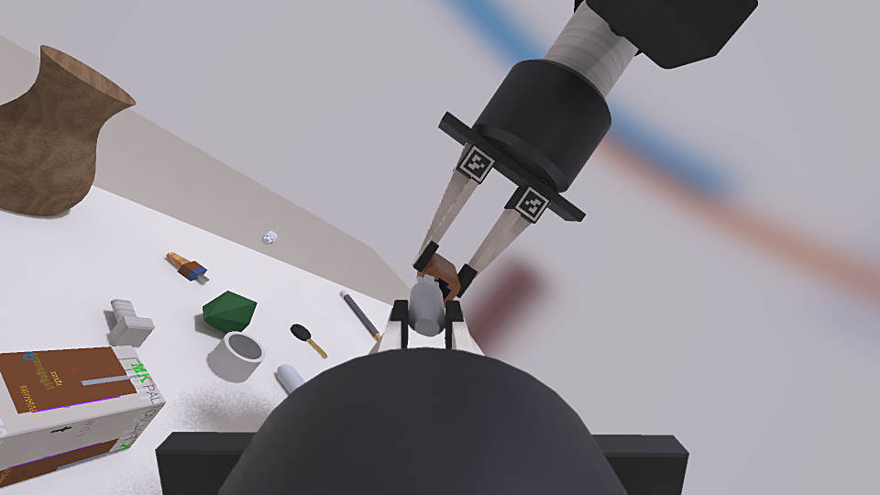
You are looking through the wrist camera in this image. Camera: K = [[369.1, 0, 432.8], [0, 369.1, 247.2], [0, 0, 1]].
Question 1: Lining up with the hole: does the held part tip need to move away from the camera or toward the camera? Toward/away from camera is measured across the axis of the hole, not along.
away
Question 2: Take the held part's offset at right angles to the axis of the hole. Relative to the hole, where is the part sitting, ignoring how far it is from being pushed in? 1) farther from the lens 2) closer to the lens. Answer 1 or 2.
2
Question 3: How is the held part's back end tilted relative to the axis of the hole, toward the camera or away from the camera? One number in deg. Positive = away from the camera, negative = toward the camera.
0
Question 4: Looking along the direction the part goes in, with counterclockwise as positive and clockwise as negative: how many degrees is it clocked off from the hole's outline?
16°
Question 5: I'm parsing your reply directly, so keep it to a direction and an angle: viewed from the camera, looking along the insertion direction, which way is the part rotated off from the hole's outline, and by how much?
counterclockwise 16°
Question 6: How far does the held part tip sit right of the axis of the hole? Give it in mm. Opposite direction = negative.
-6
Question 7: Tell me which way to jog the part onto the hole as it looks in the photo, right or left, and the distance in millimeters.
Right, 6 millimeters
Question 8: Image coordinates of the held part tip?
[426, 284]
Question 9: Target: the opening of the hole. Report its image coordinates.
[437, 289]
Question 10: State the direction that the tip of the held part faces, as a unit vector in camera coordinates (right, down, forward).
[-0.02, -0.23, 0.97]
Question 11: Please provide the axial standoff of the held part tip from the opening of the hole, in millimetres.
12 mm
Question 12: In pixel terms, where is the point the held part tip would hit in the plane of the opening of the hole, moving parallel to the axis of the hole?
[426, 278]
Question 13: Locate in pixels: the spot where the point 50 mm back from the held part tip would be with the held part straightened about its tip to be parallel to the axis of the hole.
[425, 324]
